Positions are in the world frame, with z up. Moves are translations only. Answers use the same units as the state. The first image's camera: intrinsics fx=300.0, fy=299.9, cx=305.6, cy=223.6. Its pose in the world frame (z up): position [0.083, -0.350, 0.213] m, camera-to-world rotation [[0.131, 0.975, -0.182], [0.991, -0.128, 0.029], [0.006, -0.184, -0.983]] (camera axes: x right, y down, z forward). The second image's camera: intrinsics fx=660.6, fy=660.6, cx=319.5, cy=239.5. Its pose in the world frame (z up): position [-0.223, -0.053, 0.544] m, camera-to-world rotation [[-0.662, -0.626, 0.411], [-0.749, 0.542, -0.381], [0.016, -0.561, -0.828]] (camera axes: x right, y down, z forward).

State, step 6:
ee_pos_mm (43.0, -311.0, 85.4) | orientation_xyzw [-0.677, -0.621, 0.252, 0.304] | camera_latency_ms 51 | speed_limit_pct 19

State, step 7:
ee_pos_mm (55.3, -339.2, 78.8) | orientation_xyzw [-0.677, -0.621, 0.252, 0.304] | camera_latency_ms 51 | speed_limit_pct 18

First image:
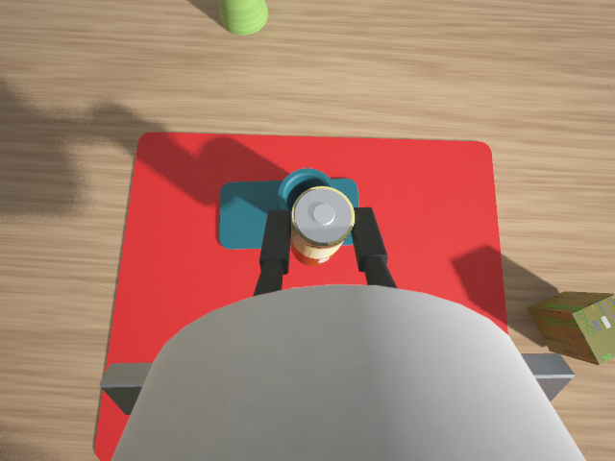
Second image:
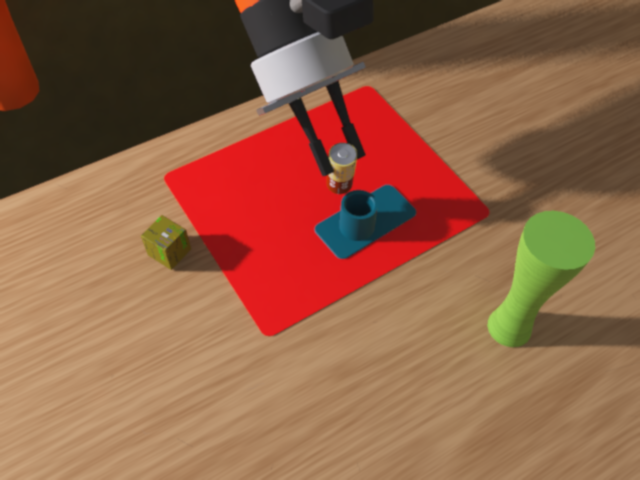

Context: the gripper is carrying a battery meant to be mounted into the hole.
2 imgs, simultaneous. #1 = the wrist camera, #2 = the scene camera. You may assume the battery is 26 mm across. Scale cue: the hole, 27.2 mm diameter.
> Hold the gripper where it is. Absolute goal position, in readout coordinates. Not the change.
(55.3, -339.2, 78.8)
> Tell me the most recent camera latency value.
51 ms
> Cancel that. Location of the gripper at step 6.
(43.0, -311.0, 85.4)
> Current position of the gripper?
(55.3, -339.2, 78.8)
